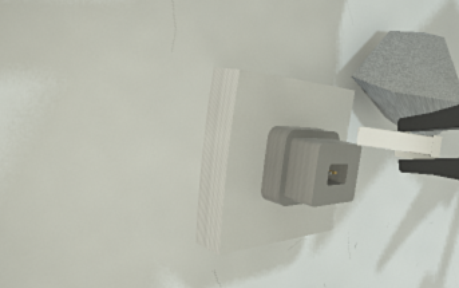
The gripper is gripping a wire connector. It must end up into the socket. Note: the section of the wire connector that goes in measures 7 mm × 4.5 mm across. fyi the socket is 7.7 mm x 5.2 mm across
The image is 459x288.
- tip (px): [358, 135]
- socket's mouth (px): [337, 174]
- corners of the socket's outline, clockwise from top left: [329, 164], [348, 163], [345, 183], [326, 185]
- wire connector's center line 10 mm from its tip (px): [399, 141]
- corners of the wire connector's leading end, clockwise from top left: [358, 125], [361, 126], [359, 144], [355, 145]
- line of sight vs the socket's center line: 55 degrees
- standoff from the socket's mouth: 4 mm
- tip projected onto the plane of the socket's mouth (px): [346, 133]

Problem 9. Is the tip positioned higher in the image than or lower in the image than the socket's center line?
higher

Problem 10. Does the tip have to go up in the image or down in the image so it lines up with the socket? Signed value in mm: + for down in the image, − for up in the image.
10

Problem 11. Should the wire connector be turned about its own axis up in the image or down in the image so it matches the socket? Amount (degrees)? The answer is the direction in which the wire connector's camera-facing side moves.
3 degrees down

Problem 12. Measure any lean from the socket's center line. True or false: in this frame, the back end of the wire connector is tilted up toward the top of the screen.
True

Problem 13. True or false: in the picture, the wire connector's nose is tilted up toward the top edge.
False

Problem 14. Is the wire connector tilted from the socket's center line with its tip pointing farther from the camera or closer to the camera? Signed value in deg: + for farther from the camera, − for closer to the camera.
-27

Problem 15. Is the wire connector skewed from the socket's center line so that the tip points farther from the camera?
no
